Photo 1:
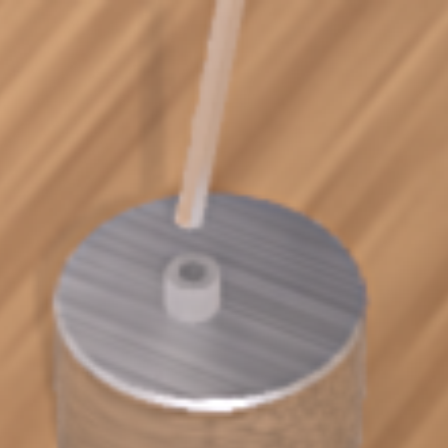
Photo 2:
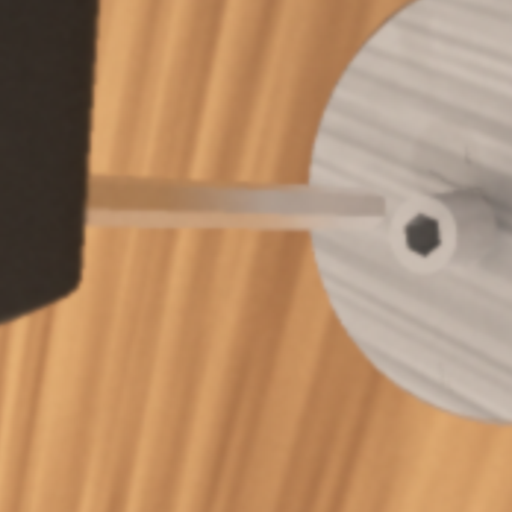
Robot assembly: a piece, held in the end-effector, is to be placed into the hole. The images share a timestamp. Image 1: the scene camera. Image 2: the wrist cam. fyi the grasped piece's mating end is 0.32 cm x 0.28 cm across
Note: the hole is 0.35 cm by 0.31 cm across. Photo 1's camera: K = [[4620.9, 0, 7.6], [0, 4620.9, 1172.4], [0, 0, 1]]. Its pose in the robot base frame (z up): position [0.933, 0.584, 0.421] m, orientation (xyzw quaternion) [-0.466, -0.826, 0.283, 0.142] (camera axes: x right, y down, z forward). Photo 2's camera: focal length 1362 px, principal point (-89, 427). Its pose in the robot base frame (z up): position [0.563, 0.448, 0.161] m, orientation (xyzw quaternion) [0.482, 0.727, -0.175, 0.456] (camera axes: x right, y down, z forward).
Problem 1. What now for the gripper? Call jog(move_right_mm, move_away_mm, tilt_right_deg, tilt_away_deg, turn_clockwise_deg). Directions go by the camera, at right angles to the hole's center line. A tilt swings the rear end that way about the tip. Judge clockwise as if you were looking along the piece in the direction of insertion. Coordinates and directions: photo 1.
jog(0.5, -2.6, -9, -5, 0)
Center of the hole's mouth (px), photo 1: (192, 271)
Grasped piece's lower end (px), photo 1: (188, 221)
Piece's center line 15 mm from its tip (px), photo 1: (209, 108)
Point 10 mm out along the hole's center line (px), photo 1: (192, 202)
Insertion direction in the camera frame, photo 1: [0.03, 0.60, 0.80]
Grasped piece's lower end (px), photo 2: (369, 209)
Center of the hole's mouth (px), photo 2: (422, 235)
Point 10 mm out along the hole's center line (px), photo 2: (335, 250)
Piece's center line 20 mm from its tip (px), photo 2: (206, 204)
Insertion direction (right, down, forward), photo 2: [0.83, -0.19, 0.52]
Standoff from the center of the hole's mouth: 5.0 mm
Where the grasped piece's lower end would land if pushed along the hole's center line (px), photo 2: (412, 202)
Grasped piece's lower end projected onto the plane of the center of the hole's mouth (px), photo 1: (188, 255)
